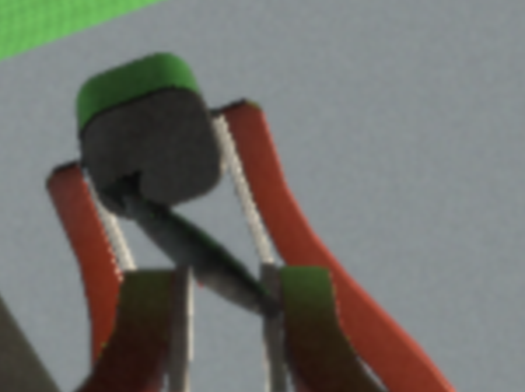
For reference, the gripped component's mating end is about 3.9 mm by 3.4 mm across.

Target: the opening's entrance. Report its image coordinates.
(131, 181)
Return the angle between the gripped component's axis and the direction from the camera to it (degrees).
20.3°
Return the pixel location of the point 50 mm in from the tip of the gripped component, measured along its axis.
(223, 273)
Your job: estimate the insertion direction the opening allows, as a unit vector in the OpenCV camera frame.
[-0.07, -0.32, 0.94]
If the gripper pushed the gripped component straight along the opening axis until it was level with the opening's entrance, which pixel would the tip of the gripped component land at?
(111, 181)
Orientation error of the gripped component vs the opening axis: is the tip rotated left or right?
left
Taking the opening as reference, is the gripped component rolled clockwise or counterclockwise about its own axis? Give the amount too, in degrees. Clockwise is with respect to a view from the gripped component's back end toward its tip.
Hard to tell from this view: somewhere between 13.0° clockwise and 23.0° counterclockwise. A closer look or another angle would help.
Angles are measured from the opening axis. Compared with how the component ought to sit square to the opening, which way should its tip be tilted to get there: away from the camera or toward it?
Toward it
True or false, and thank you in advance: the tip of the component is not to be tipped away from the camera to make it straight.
True
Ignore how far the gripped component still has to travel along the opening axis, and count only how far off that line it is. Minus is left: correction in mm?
3.2 mm
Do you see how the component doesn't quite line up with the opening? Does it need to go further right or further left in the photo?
It needs to go further right.
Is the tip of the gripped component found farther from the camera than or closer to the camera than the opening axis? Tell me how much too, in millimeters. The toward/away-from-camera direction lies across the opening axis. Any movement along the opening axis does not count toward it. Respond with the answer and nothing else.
closer, 0.6 mm
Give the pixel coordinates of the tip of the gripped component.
(112, 189)
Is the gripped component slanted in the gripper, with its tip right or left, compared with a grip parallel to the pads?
left
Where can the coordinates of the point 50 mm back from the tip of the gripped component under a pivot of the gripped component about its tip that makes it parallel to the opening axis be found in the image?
(131, 316)
